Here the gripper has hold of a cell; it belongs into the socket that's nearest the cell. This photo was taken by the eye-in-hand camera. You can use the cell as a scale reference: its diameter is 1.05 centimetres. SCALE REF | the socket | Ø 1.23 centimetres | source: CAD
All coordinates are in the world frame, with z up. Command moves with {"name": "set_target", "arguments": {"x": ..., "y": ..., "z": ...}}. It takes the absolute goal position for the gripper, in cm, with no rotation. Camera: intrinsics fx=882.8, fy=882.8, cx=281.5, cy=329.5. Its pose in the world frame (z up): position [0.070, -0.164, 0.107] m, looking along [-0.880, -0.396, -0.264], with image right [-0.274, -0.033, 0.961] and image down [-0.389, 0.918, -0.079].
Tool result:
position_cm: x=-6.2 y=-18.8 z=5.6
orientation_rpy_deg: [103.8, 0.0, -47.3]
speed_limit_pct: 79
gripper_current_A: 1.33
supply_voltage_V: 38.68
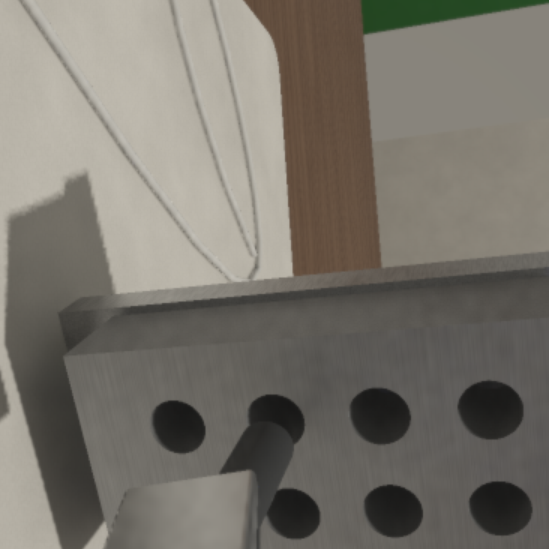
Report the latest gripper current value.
1.33 A

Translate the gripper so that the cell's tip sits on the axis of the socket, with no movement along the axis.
{"name": "set_target", "arguments": {"x": -6.2, "y": -18.8, "z": 5.5}}
